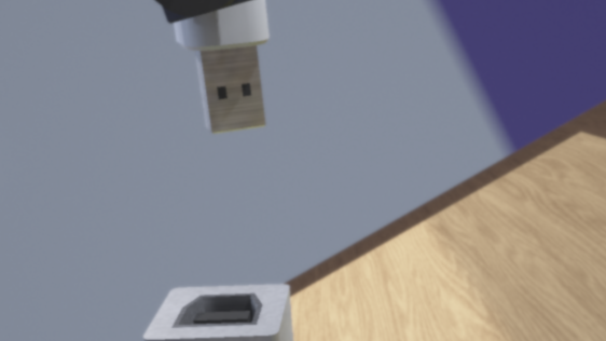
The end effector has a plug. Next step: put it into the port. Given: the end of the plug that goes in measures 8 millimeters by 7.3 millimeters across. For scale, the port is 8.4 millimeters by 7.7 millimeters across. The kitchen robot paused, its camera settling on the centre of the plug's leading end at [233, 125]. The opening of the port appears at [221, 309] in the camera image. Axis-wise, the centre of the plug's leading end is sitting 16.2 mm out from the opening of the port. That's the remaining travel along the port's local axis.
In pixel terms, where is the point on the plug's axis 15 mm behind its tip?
[220, 21]
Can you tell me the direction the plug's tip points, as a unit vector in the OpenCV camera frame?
[0.05, 0.92, 0.38]
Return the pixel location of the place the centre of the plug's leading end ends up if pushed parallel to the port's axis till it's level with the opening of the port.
[243, 227]
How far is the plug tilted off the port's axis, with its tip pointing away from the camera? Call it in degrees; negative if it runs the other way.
2
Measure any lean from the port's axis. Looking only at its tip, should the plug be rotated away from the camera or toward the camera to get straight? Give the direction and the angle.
Toward the camera, 2°
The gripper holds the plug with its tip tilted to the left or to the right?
The tip is tilted to the right.
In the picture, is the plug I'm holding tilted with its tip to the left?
No
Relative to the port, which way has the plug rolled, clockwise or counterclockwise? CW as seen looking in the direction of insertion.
counterclockwise
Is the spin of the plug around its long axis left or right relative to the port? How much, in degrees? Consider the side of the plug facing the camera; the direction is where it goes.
right, 22°
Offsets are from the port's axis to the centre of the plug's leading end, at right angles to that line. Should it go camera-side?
Yes.
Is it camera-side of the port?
No.
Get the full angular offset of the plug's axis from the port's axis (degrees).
3°
